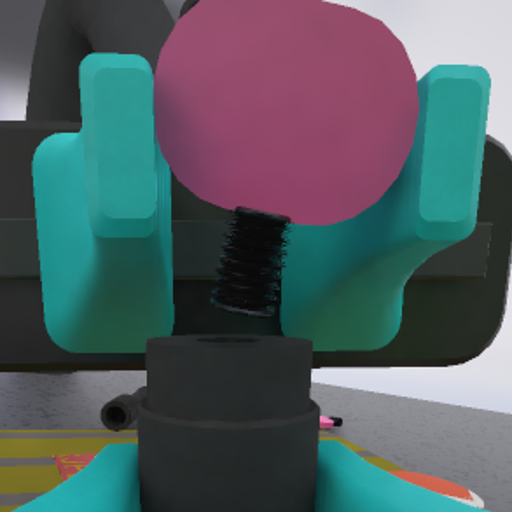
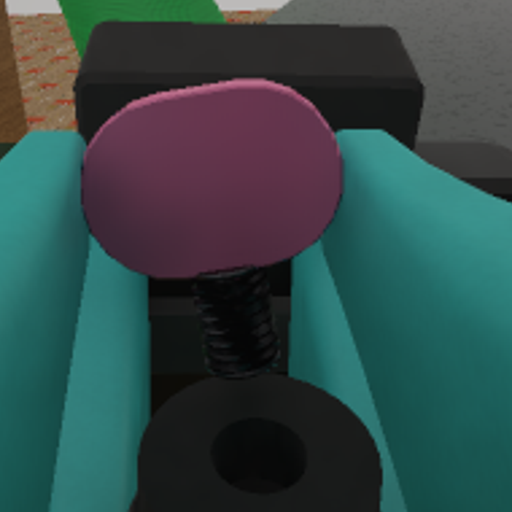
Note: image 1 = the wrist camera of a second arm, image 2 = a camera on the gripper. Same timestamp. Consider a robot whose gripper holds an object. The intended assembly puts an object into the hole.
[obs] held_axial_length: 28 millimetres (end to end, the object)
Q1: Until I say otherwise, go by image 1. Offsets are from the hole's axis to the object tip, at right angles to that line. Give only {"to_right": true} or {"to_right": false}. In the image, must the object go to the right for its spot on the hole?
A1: {"to_right": false}
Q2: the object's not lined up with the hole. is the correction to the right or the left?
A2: to the left
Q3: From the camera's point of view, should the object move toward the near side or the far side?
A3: Toward the far side.
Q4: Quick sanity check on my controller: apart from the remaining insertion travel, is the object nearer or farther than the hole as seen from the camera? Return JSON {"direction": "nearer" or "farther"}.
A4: {"direction": "nearer"}
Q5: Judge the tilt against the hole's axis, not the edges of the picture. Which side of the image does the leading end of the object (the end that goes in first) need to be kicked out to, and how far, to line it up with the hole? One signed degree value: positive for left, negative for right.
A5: -11°
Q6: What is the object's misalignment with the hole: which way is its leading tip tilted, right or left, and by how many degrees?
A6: Left, 11 degrees
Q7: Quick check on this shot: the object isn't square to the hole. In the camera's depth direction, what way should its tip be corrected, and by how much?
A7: Toward the camera, 10°
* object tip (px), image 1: [241, 308]
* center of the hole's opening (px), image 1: [228, 340]
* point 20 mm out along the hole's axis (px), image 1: [230, 180]
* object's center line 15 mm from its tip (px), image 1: [271, 168]
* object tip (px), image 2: [243, 360]
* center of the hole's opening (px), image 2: [259, 453]
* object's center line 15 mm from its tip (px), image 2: [218, 219]
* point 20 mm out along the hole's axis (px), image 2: [266, 264]
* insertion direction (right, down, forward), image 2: [-0.01, 0.96, 0.28]
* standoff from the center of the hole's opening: 4 mm
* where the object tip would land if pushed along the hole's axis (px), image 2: [242, 395]
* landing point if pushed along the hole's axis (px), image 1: [241, 345]
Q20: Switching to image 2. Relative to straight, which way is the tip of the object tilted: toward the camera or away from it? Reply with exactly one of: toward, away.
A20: toward
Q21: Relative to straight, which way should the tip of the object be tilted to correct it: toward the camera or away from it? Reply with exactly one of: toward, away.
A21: away
